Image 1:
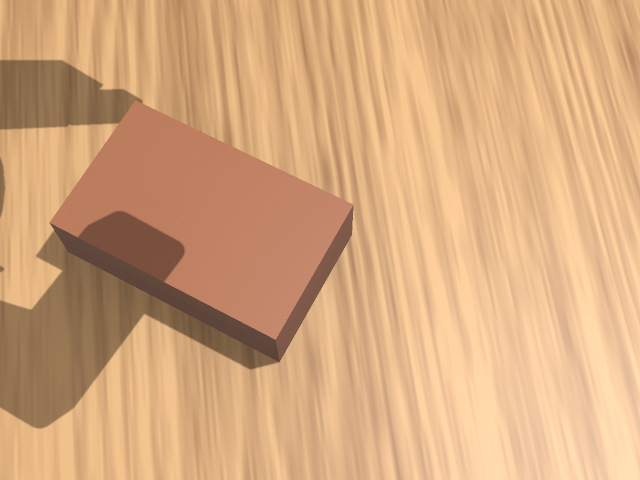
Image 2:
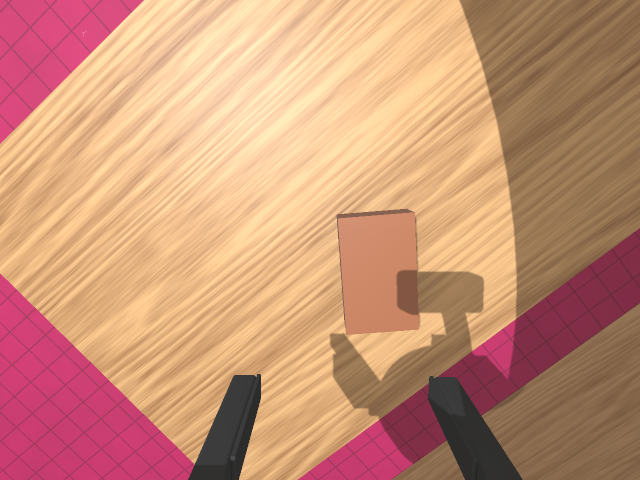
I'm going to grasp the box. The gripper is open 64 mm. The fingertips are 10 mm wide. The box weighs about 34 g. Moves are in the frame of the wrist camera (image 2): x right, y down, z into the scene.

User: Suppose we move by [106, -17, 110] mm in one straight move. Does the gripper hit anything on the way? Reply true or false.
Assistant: false

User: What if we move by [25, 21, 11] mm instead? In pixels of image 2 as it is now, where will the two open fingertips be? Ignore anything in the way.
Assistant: [325, 425] and [481, 427]

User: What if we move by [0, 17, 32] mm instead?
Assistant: [271, 396] and [408, 397]
